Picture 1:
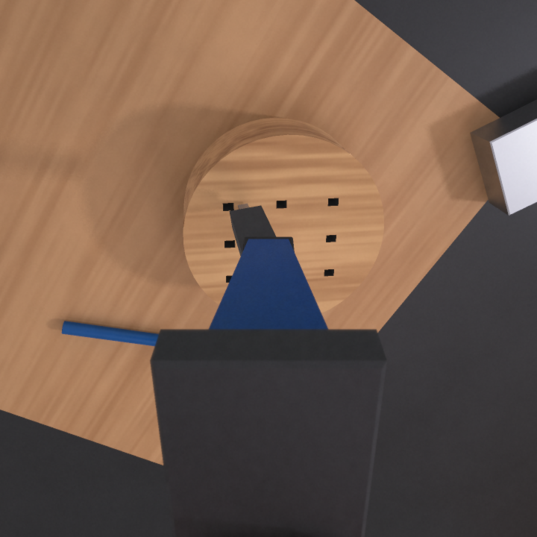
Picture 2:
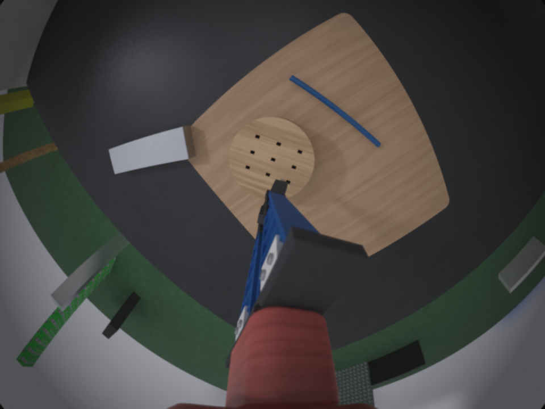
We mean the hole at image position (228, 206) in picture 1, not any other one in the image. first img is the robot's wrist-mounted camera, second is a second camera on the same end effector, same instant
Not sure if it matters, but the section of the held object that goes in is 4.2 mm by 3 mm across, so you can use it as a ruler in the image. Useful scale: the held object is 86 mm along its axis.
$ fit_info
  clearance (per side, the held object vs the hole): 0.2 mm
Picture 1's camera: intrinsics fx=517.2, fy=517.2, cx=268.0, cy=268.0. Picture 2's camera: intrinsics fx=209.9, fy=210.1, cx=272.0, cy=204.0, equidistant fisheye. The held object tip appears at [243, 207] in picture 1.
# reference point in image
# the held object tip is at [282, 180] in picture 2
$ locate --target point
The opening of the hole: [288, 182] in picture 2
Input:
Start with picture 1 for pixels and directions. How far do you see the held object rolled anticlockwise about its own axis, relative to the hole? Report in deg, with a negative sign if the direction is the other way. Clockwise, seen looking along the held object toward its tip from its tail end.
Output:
+7
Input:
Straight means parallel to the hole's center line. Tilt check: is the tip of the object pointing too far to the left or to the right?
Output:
left
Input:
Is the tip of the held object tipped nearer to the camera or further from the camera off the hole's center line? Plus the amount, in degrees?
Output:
further, 1°
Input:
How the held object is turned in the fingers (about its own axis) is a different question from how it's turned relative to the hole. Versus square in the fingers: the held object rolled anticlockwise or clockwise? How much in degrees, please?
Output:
anticlockwise, 7°
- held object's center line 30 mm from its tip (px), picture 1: [253, 234]
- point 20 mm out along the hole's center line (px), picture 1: [231, 224]
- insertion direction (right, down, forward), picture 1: [-0.13, -0.45, 0.88]
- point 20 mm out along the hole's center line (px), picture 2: [286, 188]
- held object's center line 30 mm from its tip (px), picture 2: [278, 190]
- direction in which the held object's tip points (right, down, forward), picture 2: [0.17, -0.42, 0.89]
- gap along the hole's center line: 0.15 cm
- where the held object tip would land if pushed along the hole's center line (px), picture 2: [282, 180]
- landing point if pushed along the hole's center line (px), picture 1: [242, 206]
